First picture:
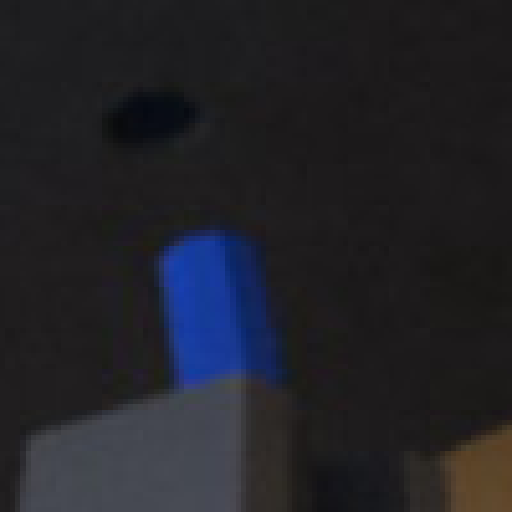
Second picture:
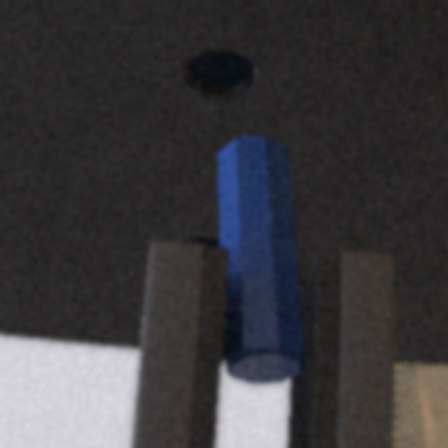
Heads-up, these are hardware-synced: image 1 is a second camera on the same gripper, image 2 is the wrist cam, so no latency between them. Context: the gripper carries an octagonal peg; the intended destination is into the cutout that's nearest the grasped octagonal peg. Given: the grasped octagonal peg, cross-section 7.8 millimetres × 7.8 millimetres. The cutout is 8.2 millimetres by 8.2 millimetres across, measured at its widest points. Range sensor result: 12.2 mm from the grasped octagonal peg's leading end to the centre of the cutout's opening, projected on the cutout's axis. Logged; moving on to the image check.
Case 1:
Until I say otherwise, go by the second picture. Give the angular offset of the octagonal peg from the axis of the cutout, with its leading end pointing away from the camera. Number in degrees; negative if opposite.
0
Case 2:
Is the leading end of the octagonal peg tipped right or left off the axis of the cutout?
left
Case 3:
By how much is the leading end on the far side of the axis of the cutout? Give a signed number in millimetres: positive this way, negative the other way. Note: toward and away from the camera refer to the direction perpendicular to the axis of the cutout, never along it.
-0.5
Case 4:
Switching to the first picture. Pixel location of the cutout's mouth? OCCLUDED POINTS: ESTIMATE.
(154, 126)
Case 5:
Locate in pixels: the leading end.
(206, 254)
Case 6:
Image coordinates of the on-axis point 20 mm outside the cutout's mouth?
(174, 322)
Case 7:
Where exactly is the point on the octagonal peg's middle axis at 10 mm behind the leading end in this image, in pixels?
(226, 363)
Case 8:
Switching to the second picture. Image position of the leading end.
(254, 154)
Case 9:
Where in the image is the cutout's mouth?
(221, 75)
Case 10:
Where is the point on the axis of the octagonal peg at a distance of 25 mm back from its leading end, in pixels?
(264, 351)
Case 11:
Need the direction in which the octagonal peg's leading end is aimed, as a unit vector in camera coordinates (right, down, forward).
[0.01, -0.66, 0.75]
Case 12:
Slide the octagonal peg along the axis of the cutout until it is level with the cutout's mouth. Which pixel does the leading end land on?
(256, 74)
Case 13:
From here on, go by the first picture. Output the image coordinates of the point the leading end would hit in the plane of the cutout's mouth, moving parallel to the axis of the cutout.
(192, 141)
